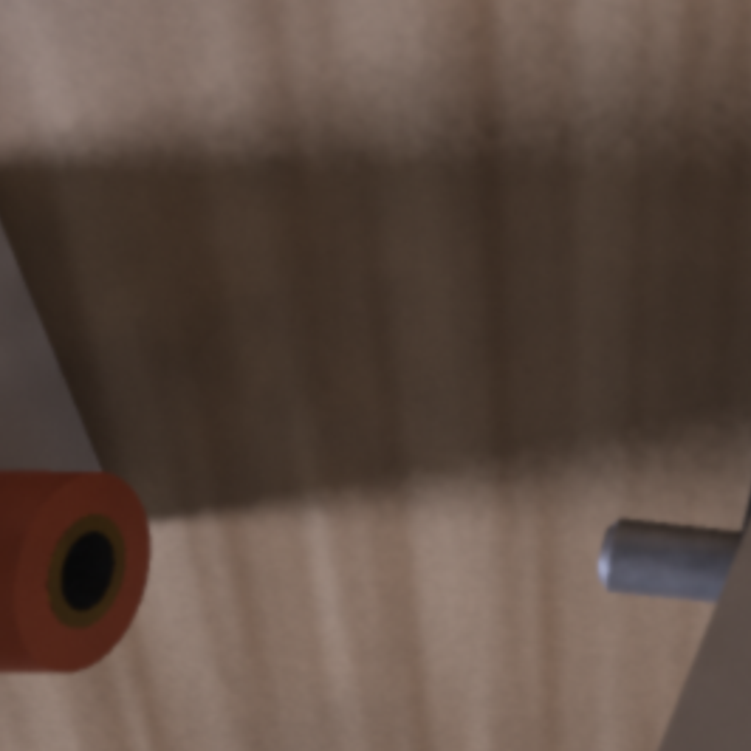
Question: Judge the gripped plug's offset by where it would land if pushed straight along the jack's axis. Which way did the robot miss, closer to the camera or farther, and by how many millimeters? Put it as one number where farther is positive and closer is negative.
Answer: -1.3 mm
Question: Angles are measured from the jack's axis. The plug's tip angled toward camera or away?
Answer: toward
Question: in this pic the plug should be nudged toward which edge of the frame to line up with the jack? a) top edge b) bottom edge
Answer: b
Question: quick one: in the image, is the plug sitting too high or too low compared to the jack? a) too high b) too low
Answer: a
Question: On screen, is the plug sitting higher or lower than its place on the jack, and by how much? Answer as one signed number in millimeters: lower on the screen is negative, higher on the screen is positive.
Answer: +1.7 mm
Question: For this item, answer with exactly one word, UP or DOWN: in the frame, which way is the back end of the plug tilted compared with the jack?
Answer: DOWN
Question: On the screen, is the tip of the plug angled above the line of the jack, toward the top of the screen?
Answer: Yes
